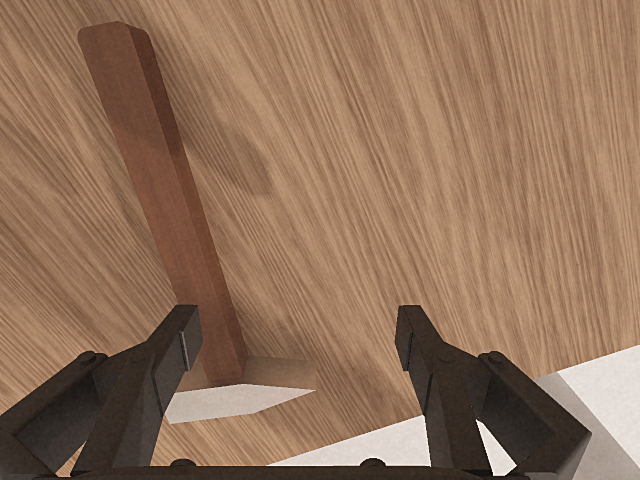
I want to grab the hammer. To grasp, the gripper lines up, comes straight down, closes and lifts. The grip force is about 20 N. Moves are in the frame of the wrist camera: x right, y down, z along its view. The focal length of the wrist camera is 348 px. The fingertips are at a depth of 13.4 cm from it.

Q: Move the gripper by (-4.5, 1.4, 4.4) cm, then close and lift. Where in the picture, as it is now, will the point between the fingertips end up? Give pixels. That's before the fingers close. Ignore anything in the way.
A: (216, 329)

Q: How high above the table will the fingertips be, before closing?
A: 1.1 cm

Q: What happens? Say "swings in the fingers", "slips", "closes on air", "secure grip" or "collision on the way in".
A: secure grip
